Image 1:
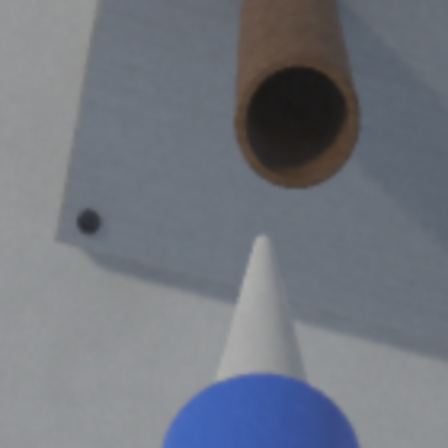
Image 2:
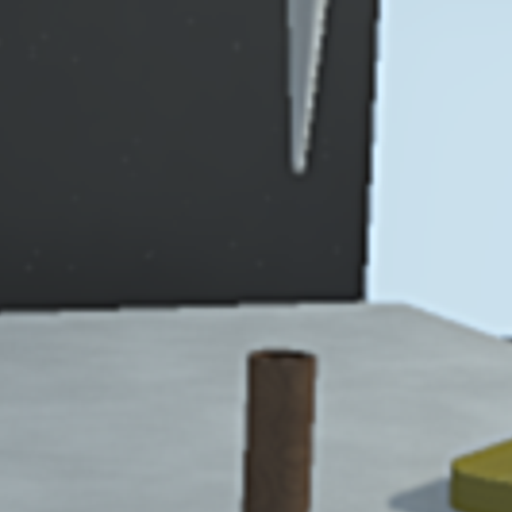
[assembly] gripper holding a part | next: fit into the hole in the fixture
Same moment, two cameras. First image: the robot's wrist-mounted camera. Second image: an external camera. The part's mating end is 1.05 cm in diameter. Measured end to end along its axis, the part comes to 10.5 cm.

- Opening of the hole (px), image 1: (297,123)
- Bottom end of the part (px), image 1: (263,245)
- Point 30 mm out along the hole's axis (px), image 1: (303,191)
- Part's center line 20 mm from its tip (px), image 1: (262,312)
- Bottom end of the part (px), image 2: (298,170)
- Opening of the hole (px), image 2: (282,354)
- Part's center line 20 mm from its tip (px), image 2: (302,87)
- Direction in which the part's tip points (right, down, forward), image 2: [-0.07, 0.98, 0.16]
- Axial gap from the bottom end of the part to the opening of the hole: 44.5 mm
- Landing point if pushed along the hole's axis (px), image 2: (290,351)
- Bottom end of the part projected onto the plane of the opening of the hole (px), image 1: (262,135)
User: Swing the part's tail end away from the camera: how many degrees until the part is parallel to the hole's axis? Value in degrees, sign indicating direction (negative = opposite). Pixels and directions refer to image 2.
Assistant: 0
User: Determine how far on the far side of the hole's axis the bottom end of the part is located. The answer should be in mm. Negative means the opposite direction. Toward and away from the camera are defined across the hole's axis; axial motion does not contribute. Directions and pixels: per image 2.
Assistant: 4.5
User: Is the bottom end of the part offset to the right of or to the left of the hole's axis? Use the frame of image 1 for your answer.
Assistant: Left
